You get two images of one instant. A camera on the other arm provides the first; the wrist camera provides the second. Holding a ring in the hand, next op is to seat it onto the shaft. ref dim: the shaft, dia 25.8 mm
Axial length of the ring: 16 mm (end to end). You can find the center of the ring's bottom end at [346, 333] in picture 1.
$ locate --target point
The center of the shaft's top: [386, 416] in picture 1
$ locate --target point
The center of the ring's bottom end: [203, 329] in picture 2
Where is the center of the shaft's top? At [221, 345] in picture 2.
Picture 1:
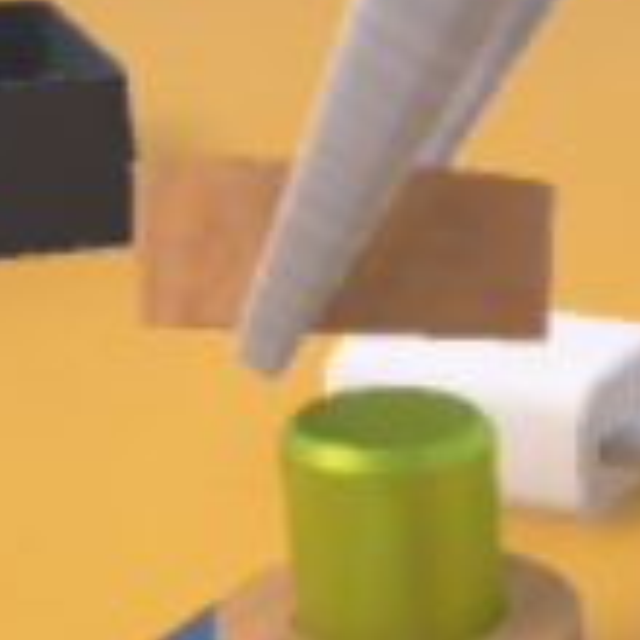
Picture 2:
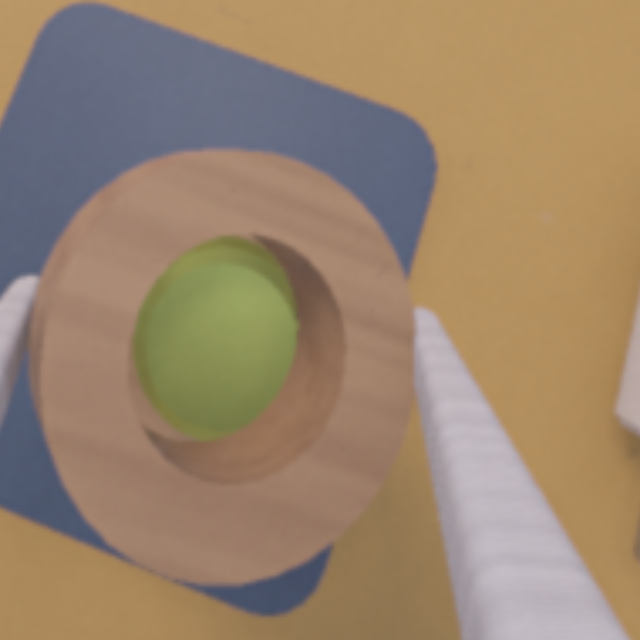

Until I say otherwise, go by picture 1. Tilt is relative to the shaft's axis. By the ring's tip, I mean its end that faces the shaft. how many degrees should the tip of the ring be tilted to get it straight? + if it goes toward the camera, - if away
-16°

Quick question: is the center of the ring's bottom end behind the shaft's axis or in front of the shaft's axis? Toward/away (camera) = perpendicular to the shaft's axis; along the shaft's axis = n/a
in front

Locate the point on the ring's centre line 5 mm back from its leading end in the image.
[346, 287]

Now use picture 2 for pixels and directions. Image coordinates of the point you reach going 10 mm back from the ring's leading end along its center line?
[225, 344]

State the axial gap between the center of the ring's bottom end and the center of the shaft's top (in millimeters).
10.3

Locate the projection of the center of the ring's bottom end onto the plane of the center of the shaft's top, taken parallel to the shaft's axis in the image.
[205, 318]

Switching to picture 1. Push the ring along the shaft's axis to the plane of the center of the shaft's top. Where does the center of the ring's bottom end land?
[353, 422]

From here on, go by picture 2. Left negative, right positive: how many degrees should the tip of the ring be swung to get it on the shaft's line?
17°

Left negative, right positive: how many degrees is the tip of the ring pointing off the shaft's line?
-17°

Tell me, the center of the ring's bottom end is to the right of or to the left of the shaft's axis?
left
